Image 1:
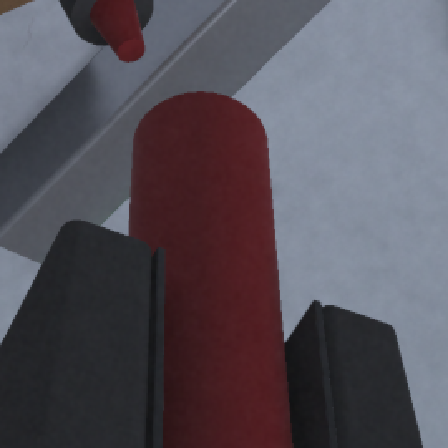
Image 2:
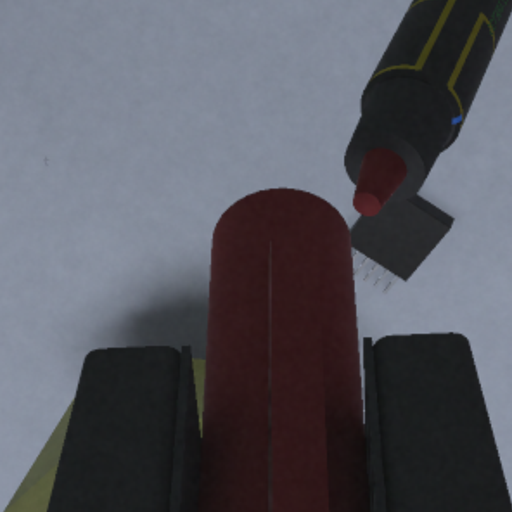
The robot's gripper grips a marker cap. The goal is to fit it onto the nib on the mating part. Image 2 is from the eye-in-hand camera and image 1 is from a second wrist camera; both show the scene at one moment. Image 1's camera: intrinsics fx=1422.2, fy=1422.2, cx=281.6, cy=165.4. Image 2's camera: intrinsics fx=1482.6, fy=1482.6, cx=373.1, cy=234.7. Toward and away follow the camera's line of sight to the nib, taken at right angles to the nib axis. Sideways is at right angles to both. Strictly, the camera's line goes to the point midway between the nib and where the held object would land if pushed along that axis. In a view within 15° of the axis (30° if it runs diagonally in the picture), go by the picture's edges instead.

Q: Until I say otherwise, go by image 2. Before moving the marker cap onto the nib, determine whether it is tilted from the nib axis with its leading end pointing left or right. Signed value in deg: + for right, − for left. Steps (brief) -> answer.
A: Leading end at [281, 243]
30 mm back along its center line: [283, 444]
If it were straight, that would be at [174, 440]
The difference has a component of 98.7 px right
At about 11.09 px/mm, that's 98.7 / 11.09 = 8.9 mm
Its back end leans asin(8.9 / 30) = 17° that way, so its leading end points left
=> -17

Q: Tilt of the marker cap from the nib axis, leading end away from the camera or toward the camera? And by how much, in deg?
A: 9° away
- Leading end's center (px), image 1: [200, 146]
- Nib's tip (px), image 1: [131, 51]
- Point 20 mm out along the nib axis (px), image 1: [187, 169]
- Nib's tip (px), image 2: [366, 204]
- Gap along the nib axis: 12.3 mm
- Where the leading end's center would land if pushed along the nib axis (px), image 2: [317, 178]
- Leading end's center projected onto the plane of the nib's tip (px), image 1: [166, 76]
